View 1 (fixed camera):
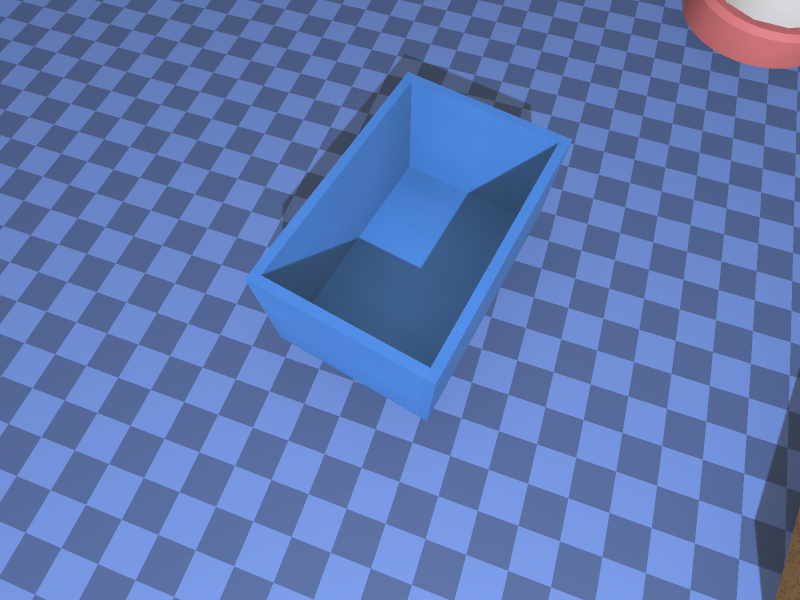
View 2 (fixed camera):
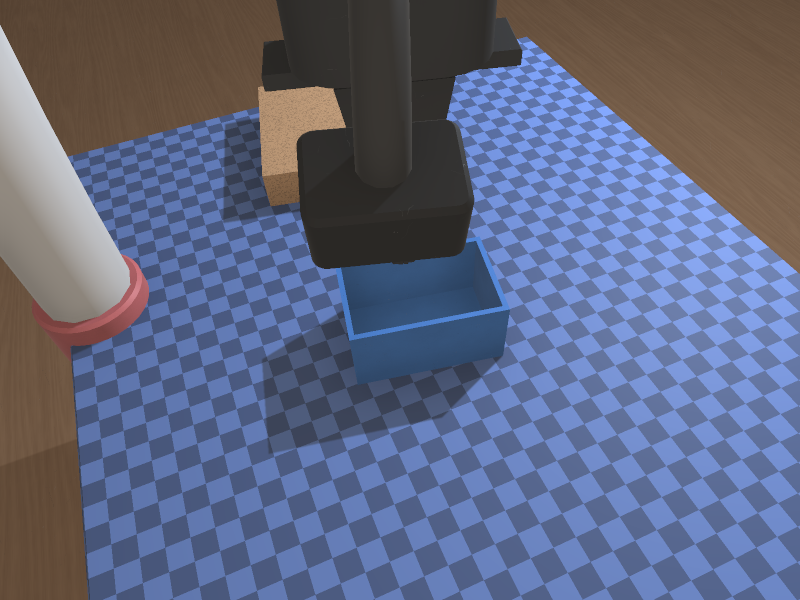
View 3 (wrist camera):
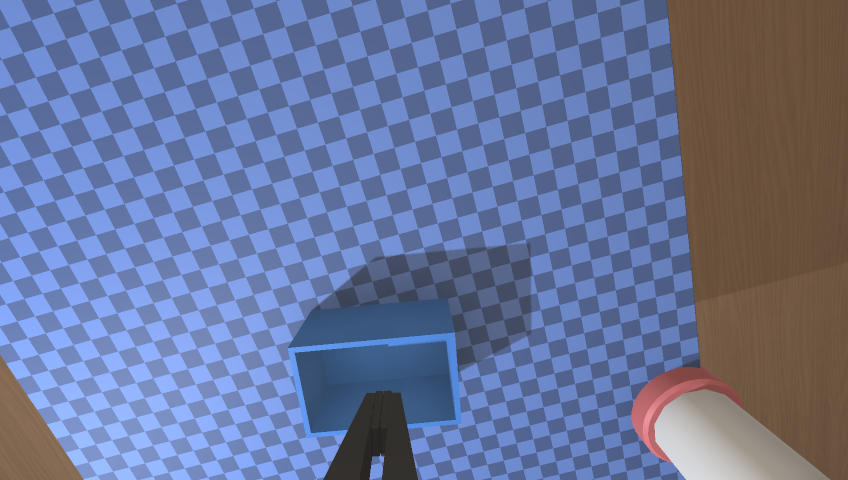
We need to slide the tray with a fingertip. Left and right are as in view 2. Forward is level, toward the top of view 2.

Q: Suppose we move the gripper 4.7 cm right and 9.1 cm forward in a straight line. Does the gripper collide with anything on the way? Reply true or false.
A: false
